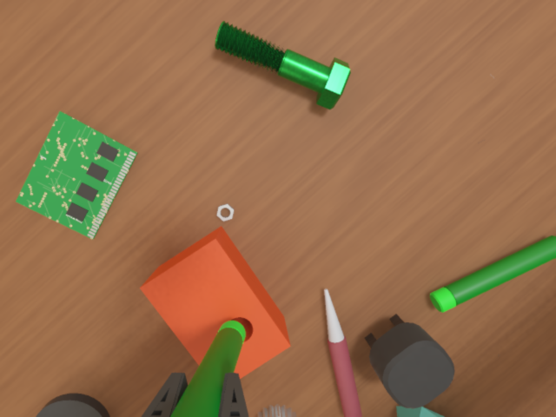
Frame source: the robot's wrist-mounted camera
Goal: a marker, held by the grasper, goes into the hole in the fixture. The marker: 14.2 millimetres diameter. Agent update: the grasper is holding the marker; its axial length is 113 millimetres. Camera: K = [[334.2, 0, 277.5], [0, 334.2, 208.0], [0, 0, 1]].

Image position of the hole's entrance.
(239, 330)

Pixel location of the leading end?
(232, 333)

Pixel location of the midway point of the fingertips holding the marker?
(207, 383)

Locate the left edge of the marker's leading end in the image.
(221, 332)

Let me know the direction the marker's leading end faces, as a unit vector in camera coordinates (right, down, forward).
[0.02, 0.01, 1.00]

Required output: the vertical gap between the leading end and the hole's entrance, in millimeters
9.2

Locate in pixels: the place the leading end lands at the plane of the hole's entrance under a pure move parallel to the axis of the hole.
(233, 325)

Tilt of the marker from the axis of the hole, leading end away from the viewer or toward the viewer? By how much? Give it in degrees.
8° away

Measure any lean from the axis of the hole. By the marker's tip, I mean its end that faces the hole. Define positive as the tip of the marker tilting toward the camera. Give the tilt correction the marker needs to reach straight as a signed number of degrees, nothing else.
8

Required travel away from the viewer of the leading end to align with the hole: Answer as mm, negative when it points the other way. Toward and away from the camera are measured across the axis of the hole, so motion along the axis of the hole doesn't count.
2.9

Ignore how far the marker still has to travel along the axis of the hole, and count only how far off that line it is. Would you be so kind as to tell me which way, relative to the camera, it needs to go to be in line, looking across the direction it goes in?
Away from the camera
